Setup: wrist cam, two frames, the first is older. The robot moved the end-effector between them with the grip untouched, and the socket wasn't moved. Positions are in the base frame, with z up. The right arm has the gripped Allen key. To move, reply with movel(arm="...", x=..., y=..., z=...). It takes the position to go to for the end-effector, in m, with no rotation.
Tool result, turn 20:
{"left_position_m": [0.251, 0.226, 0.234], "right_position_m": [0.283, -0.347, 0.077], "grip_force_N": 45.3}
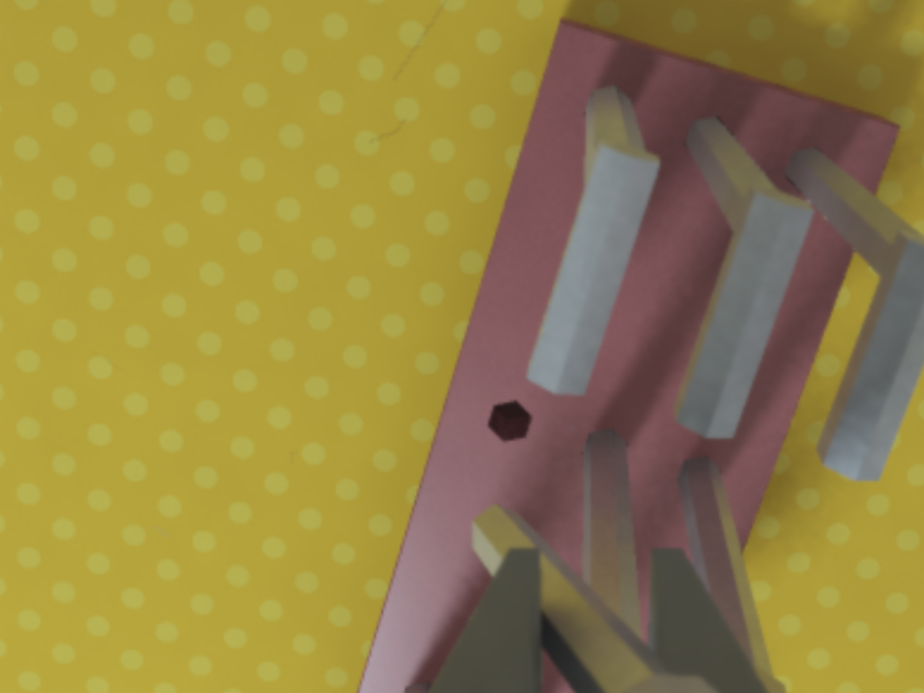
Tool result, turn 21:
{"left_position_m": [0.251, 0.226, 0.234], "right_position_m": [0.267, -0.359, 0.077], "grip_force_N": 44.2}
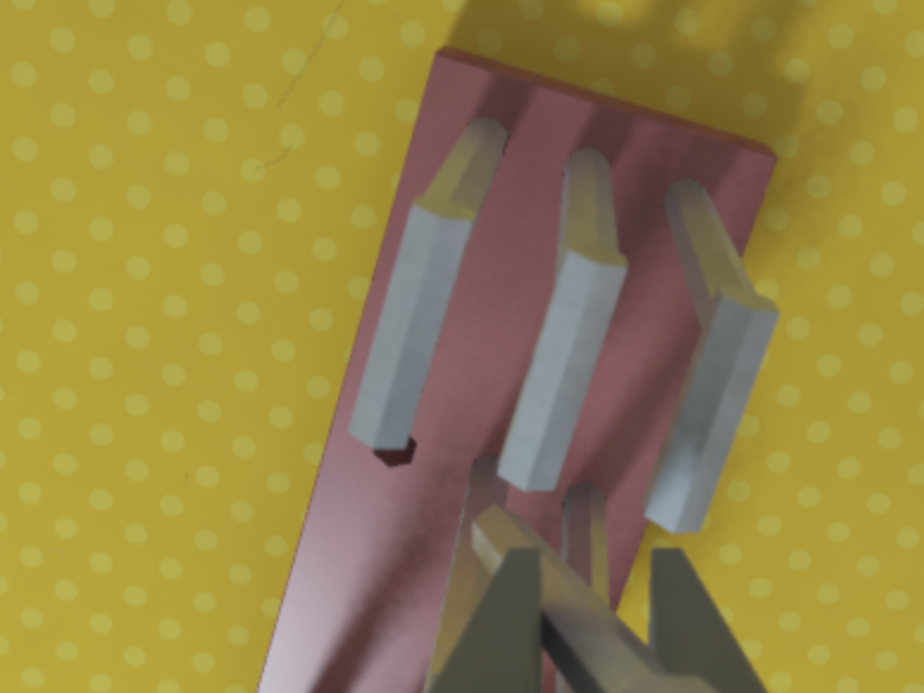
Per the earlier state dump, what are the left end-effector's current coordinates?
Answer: [0.251, 0.226, 0.234]
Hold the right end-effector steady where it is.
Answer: movel(arm="right", x=0.267, y=-0.359, z=0.077)
